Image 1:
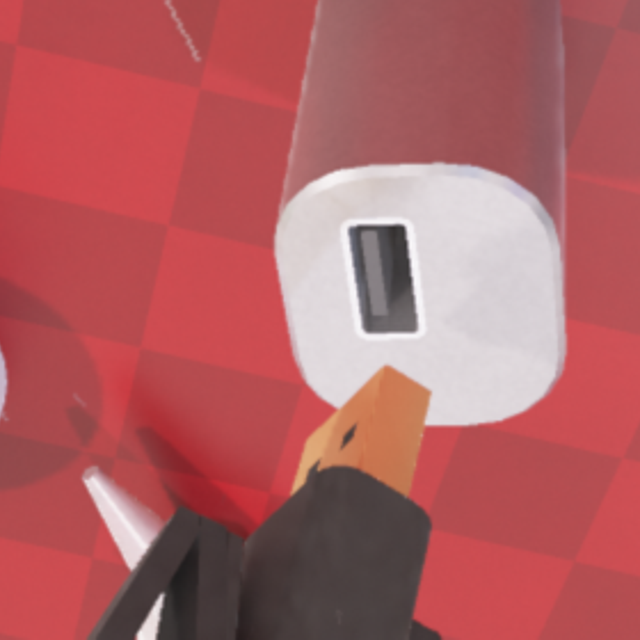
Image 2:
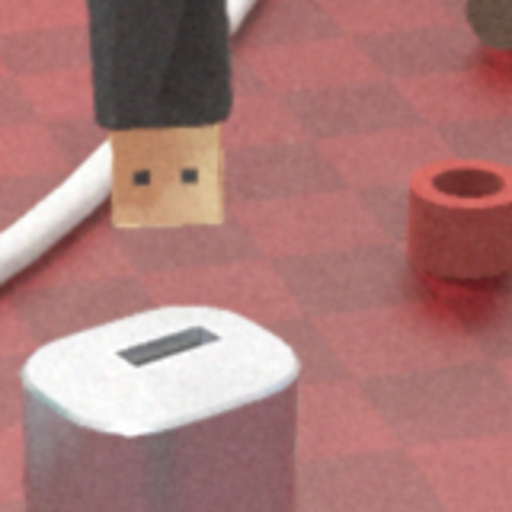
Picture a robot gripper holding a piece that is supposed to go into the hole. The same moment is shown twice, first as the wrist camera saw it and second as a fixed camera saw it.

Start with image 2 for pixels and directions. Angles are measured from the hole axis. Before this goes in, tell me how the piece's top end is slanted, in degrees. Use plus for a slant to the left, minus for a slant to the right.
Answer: +3°

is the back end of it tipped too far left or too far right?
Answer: left

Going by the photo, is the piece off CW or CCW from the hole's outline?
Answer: It's off 39° CW.

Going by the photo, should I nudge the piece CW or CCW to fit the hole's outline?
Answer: Nudge it 39° CCW.

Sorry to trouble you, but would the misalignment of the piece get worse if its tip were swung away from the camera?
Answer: No

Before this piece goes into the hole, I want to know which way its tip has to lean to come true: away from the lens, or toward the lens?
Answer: Away from the lens

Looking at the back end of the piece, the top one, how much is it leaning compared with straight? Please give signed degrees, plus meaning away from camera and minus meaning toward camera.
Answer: +5°
